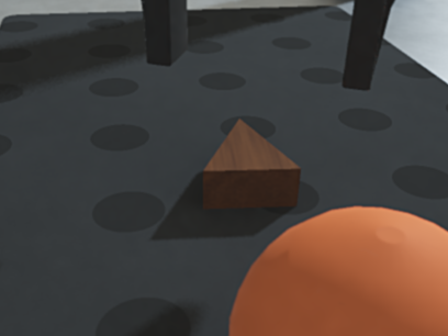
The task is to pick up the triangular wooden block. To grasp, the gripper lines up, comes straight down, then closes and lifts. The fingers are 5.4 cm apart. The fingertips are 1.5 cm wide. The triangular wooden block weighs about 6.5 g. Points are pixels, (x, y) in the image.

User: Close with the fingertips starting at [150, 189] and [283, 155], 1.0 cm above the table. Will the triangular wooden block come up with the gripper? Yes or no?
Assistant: Yes
